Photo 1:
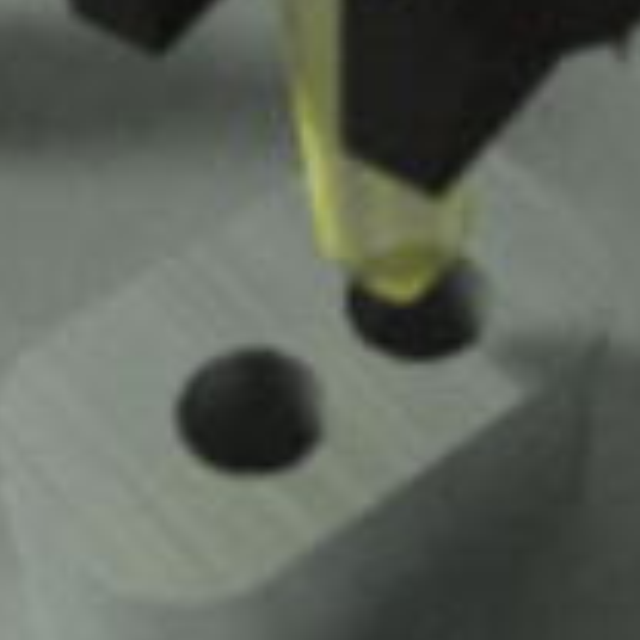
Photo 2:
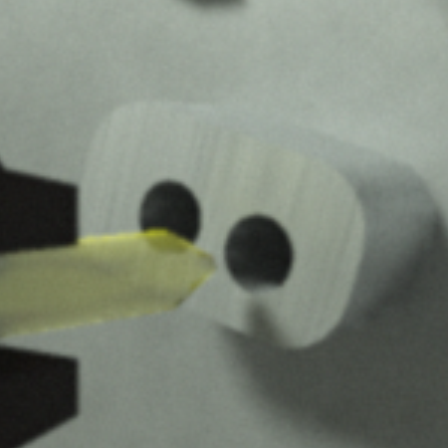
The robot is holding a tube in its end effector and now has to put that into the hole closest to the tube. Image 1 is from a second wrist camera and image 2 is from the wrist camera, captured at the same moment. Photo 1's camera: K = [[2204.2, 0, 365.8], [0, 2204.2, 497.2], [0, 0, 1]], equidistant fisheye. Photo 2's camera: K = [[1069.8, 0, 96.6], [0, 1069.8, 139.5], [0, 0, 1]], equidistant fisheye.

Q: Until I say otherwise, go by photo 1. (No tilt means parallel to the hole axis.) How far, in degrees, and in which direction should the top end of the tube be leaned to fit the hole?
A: 4° to the right

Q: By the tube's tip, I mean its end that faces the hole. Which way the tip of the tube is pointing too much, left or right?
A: It points too much to the right.

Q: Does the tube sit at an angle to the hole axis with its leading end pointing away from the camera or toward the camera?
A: away

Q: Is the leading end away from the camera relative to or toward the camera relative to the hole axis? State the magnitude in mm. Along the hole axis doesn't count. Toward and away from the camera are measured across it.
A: toward, 4 mm

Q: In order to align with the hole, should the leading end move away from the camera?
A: yes
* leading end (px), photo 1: (402, 286)
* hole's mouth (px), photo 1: (418, 301)
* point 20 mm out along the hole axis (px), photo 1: (425, 126)
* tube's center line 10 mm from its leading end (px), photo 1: (394, 213)
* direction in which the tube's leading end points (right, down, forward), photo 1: [0.07, 0.41, 0.91]
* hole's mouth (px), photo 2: (258, 254)
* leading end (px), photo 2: (209, 264)
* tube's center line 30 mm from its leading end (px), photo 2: (42, 286)
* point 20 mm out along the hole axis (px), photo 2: (178, 268)
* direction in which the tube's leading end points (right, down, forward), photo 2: [0.73, -0.01, 0.69]
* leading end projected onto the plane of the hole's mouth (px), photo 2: (234, 259)
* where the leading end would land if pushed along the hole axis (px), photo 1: (401, 341)
